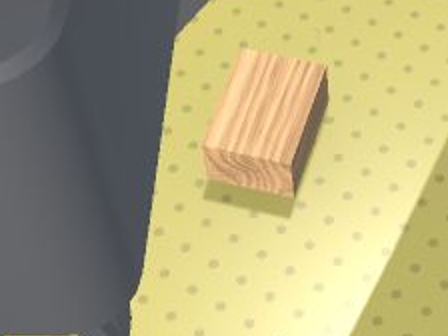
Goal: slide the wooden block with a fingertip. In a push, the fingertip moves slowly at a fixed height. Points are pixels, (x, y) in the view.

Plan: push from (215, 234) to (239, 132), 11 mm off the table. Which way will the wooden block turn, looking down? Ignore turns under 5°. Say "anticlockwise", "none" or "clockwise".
clockwise
